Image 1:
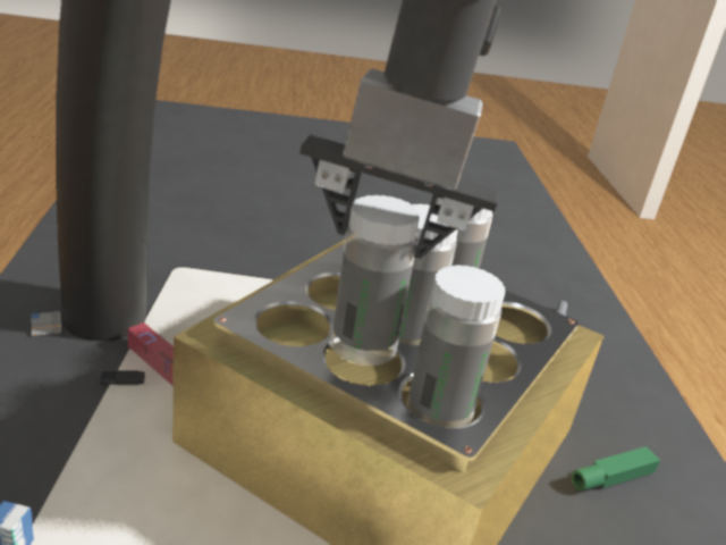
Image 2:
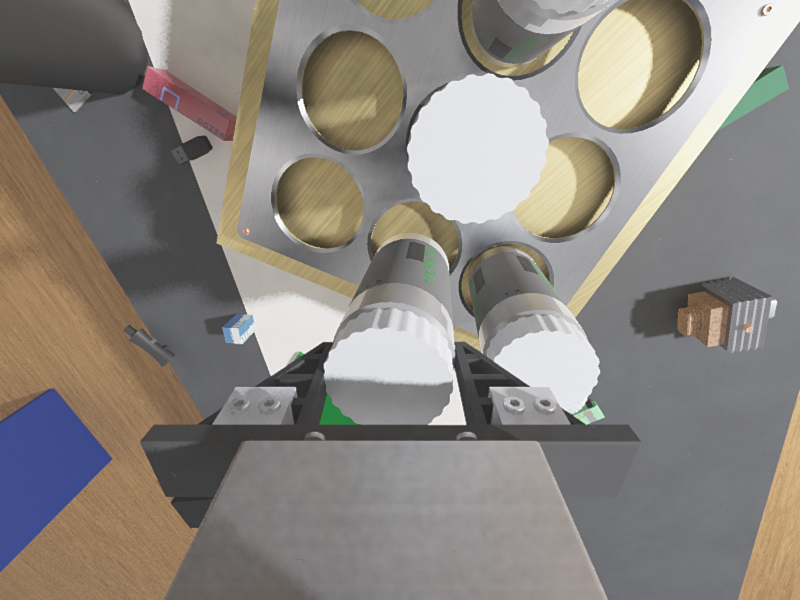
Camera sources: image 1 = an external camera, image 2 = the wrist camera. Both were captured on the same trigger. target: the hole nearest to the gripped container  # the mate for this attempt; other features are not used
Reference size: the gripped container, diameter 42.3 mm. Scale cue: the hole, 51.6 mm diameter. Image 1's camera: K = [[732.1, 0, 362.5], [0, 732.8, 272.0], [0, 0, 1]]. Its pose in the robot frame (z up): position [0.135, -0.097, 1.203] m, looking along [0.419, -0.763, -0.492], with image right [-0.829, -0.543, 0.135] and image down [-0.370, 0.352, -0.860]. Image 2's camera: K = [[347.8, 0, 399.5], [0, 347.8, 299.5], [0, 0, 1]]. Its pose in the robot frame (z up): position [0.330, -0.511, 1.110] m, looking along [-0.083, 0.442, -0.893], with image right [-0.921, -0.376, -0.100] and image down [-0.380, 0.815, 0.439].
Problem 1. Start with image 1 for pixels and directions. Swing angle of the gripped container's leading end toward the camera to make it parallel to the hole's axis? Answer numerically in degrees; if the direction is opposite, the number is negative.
0
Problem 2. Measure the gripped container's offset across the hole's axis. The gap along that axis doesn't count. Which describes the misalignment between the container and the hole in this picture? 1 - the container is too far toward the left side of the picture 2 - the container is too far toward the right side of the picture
1
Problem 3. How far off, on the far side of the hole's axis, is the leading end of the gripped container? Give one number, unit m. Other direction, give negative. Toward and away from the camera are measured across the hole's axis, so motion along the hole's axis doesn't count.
-0.0081
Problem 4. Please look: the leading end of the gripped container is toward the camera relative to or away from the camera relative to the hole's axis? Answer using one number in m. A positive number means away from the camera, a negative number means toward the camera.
-0.0081
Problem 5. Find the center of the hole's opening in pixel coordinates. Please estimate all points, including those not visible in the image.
[364, 358]
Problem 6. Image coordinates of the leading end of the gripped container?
[363, 347]
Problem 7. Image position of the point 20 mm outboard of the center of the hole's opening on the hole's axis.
[368, 333]
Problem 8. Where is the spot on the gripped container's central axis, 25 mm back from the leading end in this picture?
[368, 315]
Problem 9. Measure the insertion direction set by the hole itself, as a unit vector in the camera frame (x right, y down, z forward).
[-0.13, 0.86, 0.49]
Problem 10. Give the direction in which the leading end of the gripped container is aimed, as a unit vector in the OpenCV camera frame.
[-0.13, 0.86, 0.49]
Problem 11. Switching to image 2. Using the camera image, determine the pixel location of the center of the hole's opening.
[414, 247]
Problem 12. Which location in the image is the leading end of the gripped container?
[410, 269]
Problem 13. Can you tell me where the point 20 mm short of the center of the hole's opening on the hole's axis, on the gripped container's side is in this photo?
[411, 258]
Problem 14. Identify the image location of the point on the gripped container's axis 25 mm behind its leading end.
[406, 287]
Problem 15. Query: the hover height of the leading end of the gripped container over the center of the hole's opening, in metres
0.0143
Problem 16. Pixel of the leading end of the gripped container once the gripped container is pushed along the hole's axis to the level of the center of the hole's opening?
[412, 260]
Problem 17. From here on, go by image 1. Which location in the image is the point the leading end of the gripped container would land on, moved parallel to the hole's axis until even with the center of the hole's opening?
[360, 365]
